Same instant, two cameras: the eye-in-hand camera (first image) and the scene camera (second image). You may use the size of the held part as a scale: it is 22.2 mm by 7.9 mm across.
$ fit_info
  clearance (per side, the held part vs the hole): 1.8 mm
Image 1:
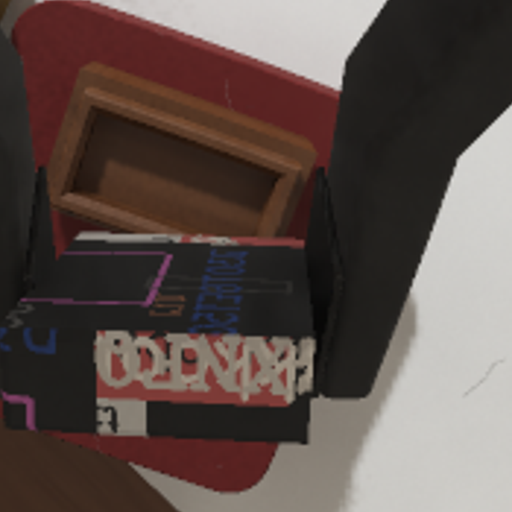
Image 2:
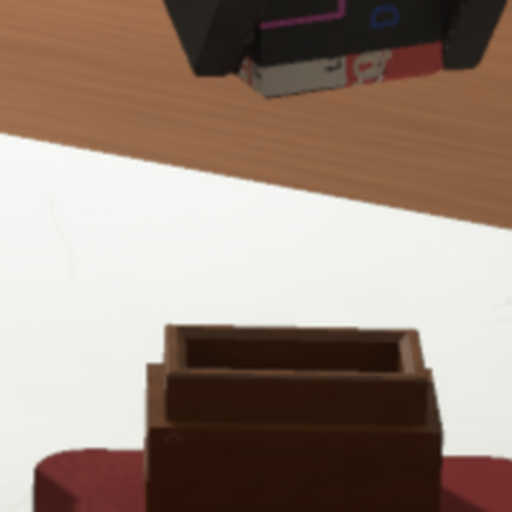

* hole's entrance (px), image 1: (173,186)
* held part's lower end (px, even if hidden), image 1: (191,272)
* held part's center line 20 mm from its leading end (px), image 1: (170,335)
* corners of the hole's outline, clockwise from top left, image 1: (95,114), (278,179), (248,257), (68,193)
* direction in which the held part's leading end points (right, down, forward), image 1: [0.11, -0.35, 0.93]
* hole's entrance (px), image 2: (294,349)
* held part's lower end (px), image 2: (340,78)
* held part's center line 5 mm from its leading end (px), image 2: (339,36)
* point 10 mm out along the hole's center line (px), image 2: (297,270)
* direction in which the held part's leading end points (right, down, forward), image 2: [0.02, 0.91, 0.42]
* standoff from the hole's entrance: 33.7 mm
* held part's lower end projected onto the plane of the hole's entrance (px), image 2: (327,353)
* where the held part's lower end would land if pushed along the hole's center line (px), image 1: (198,202)
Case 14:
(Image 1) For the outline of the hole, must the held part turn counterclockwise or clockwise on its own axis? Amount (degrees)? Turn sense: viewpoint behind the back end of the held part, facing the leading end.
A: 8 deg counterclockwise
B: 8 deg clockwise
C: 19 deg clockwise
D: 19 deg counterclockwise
C
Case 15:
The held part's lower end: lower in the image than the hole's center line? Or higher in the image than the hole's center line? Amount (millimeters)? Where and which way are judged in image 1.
2.2 mm lower
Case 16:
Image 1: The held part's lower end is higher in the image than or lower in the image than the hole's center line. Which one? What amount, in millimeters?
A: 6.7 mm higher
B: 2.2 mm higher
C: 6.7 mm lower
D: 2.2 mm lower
D
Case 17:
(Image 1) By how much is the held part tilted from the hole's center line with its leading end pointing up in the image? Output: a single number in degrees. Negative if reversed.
-1
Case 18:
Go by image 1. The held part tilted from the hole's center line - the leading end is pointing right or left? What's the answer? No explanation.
right
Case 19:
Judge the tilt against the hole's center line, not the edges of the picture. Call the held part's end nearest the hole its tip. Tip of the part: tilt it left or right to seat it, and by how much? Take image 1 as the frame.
Left by 3°
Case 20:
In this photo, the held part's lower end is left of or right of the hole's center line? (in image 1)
right
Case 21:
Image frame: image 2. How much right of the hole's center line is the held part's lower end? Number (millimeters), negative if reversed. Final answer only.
3.9
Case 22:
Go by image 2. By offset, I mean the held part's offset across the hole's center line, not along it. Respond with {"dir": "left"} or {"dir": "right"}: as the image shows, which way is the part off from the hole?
{"dir": "right"}
